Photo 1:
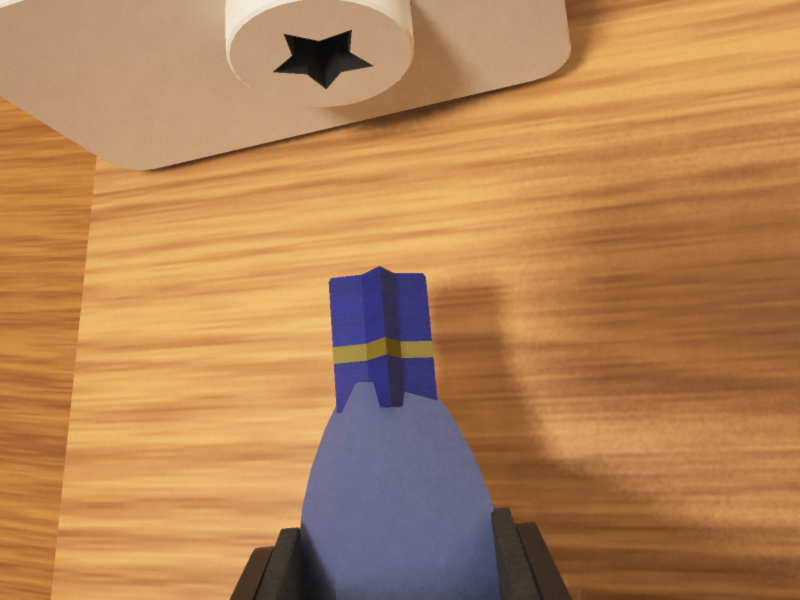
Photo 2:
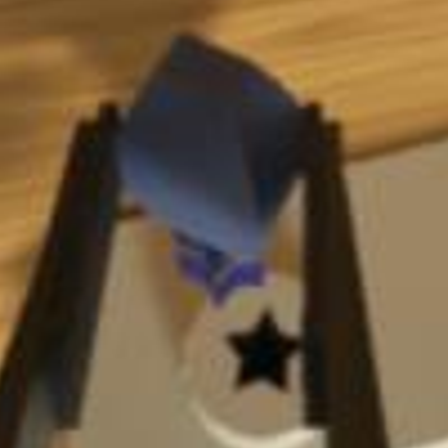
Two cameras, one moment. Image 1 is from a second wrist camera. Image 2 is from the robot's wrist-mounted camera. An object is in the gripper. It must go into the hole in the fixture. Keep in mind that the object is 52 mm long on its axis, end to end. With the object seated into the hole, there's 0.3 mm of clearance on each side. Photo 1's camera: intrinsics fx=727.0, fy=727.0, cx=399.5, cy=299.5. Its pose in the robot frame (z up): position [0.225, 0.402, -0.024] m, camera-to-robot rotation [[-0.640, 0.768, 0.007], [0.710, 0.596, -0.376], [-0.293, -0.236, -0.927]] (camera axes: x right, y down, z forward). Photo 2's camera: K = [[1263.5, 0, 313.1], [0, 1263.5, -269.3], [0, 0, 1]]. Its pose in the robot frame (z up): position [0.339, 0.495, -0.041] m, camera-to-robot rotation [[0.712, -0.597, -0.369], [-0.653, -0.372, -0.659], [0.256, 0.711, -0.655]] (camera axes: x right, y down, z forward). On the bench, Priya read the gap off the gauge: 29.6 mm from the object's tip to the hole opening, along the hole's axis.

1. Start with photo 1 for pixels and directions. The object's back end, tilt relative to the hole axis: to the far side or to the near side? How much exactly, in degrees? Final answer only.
Far side, 2°
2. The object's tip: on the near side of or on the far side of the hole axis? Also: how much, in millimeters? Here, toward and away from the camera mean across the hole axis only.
Far side, 1.5 mm
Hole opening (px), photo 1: (321, 59)
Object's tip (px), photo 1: (376, 279)
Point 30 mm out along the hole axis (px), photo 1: (335, 281)
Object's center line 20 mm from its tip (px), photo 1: (389, 448)
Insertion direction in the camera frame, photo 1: [-0.08, -0.96, 0.27]
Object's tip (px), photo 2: (224, 267)
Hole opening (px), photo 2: (264, 352)
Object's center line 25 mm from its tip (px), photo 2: (216, 182)
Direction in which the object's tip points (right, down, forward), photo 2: [-0.01, 0.70, 0.71]
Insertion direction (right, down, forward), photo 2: [-0.01, 0.68, 0.73]
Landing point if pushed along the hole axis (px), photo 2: (233, 339)
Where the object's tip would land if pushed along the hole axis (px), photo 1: (359, 64)
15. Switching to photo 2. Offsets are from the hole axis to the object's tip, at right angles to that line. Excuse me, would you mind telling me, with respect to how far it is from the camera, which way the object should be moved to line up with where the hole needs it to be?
Nearer the camera
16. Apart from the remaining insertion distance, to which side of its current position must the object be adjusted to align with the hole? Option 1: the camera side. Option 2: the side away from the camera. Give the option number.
1
